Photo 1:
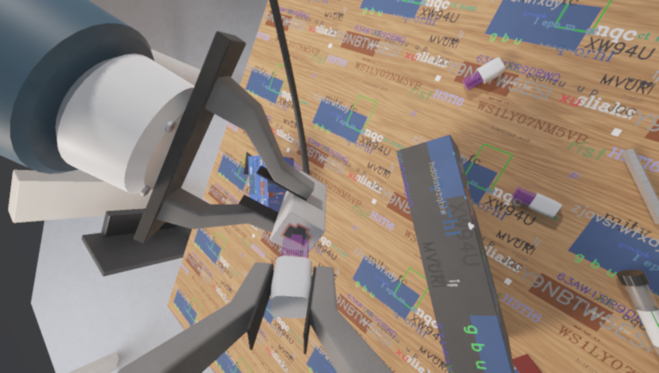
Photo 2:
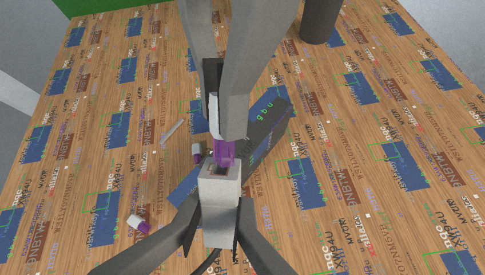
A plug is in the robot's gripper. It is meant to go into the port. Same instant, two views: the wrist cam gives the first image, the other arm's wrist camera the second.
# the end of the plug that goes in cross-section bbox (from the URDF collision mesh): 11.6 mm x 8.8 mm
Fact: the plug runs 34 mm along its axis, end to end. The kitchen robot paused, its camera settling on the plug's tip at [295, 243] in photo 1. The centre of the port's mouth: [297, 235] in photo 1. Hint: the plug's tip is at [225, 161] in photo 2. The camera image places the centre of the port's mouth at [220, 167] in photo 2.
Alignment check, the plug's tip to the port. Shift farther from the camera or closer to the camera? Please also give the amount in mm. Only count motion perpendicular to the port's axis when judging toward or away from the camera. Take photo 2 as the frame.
0.5 mm closer
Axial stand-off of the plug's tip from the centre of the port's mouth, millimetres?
3.1 mm
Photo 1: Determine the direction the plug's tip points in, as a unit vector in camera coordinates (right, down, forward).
[-0.05, -0.46, 0.88]
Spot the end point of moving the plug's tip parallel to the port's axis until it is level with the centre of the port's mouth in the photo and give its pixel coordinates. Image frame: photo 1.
[296, 239]
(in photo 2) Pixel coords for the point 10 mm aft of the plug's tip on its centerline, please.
[224, 143]
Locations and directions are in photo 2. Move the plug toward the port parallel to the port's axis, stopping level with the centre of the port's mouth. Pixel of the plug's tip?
[225, 166]
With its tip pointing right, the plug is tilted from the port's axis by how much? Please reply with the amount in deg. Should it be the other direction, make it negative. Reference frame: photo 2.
0
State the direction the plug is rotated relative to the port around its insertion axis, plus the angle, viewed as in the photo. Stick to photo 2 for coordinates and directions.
counterclockwise, 24°
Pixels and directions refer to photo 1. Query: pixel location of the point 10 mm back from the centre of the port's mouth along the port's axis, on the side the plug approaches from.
[294, 249]
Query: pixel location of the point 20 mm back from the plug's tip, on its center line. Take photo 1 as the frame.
[292, 276]
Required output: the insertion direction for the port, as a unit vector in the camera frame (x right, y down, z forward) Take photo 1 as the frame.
[0.01, -0.44, 0.90]
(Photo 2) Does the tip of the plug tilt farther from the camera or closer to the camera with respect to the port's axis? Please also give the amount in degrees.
4 degrees closer
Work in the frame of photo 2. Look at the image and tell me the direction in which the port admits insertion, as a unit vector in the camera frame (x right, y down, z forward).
[-0.02, 0.90, 0.43]
